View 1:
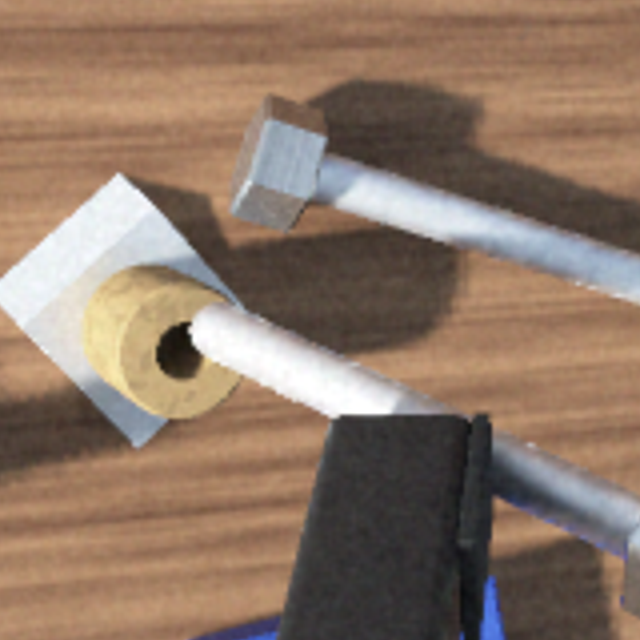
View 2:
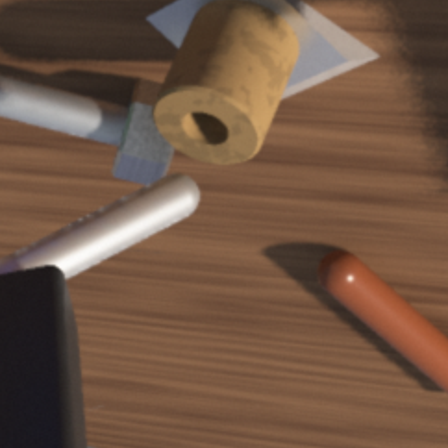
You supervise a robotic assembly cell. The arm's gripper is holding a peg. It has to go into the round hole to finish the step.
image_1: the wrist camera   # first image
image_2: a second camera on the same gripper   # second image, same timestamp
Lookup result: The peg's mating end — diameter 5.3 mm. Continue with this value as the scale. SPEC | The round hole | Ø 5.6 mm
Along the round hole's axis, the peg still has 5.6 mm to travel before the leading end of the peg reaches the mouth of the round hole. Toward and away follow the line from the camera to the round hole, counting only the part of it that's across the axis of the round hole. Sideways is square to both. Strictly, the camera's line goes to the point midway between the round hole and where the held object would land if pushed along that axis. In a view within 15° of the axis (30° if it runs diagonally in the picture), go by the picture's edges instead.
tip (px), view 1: [199, 321]
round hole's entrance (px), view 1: [184, 351]
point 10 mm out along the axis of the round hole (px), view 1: [215, 369]
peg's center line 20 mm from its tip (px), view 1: [363, 398]
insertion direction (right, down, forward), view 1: [-0.47, -0.09, 0.88]
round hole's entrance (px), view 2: [205, 128]
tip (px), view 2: [193, 187]
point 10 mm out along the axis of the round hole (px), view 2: [175, 195]
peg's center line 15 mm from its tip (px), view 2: [89, 240]
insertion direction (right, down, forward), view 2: [0.40, -0.81, 0.42]
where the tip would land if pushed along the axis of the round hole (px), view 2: [209, 150]
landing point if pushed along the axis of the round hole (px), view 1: [182, 311]
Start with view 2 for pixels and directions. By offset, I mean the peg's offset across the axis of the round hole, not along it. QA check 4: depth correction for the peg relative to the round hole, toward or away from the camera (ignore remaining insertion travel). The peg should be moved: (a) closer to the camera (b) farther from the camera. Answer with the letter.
a
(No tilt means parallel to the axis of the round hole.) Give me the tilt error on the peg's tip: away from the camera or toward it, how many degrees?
Away from the camera, 4.7°
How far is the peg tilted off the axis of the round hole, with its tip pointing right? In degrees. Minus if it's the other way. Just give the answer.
33.0
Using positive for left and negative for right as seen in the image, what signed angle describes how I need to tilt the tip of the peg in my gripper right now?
33.0°
